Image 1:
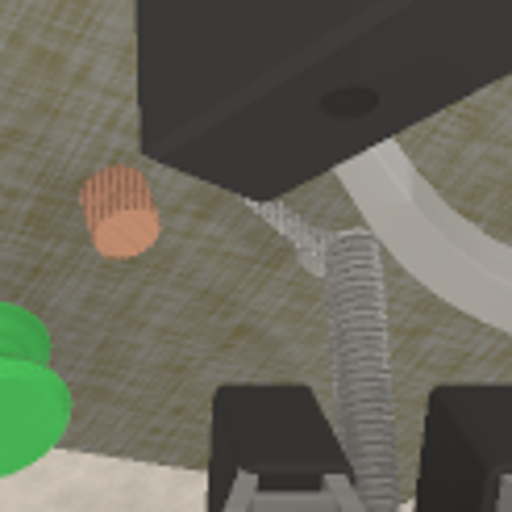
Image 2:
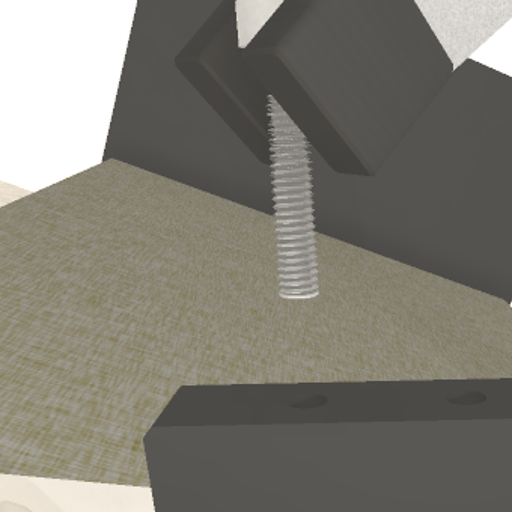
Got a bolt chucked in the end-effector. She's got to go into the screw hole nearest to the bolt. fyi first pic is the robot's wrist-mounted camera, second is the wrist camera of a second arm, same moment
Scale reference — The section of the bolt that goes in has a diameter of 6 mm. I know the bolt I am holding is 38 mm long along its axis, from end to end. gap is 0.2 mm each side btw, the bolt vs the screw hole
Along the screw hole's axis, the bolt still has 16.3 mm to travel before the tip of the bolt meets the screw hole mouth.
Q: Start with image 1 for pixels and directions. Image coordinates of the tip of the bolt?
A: (351, 241)
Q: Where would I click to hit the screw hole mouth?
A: (348, 103)
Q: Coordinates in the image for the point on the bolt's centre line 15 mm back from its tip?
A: (361, 377)
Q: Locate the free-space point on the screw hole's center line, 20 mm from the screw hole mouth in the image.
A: (361, 275)
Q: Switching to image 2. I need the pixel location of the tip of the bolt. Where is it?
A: (299, 295)
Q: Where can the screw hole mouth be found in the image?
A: (307, 400)
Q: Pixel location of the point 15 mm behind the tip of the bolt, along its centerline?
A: (292, 188)
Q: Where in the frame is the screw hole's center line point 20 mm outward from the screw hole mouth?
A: (297, 271)
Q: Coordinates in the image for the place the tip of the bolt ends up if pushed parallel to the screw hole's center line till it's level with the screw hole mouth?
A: (307, 398)
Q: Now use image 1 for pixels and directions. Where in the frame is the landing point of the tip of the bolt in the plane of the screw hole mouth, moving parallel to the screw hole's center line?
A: (341, 101)
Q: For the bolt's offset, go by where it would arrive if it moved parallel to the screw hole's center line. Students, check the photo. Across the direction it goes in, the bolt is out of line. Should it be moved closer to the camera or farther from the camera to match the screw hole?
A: Farther
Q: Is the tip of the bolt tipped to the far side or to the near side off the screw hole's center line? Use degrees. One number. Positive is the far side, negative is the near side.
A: +1
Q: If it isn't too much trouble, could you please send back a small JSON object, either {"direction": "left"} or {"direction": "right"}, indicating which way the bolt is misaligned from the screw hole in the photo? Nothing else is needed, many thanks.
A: {"direction": "left"}
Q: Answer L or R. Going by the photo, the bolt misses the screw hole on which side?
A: L
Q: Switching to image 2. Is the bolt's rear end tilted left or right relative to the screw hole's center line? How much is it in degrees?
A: 0°
